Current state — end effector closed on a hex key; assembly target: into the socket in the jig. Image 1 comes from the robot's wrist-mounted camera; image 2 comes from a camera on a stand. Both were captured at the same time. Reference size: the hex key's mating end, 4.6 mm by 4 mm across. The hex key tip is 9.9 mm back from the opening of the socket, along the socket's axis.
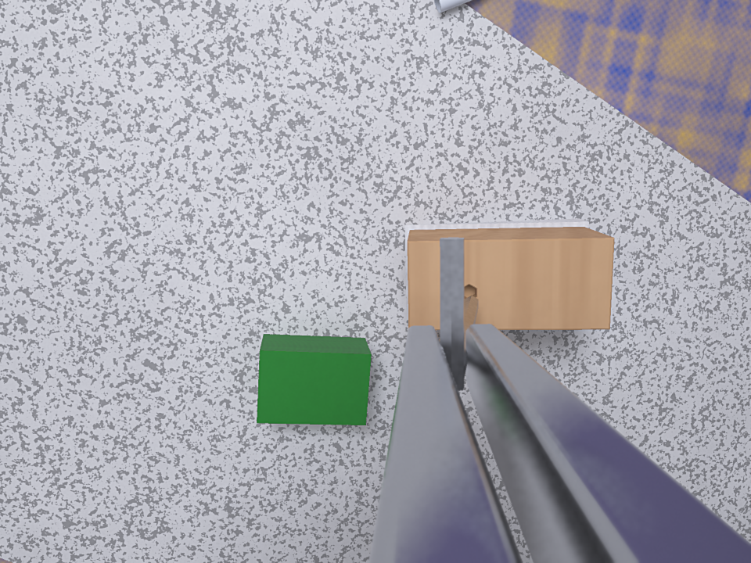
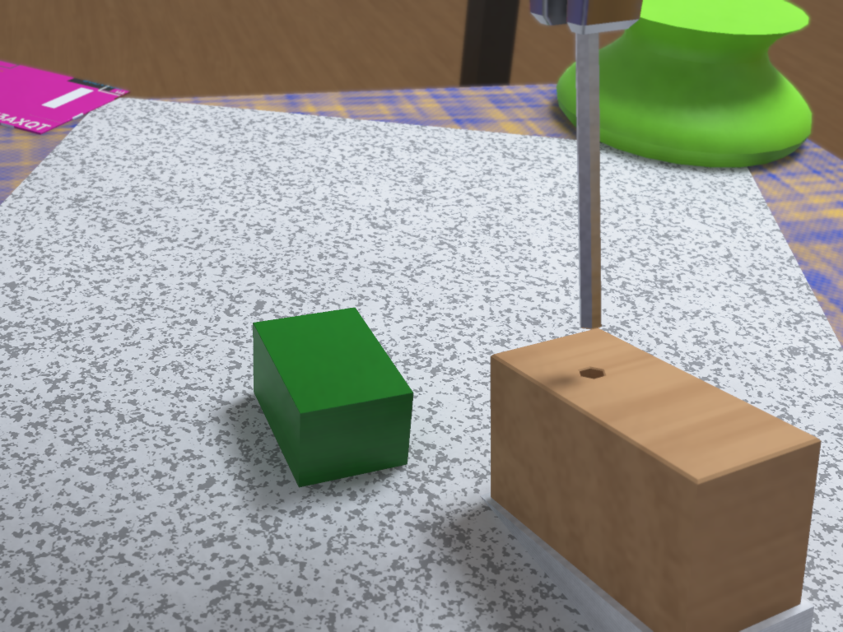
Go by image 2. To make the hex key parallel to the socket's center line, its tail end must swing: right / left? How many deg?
3° right
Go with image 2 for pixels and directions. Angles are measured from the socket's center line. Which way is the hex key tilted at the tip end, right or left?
Right
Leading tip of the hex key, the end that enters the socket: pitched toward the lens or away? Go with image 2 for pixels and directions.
Toward the lens
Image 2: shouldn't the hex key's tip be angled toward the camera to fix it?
no
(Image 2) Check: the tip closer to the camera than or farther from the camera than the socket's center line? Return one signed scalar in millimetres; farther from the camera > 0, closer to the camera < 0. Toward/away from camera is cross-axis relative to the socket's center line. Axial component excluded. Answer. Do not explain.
-0.5
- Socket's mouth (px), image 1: (469, 293)
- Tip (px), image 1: (471, 302)
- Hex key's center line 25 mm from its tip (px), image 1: (466, 321)
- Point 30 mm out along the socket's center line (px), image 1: (478, 317)
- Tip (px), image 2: (590, 326)
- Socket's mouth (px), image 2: (591, 372)
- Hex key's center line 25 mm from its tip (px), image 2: (588, 198)
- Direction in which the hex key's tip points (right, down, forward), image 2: [0.05, 0.97, 0.23]
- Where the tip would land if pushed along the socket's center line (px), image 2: (588, 373)
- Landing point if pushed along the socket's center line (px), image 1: (468, 295)
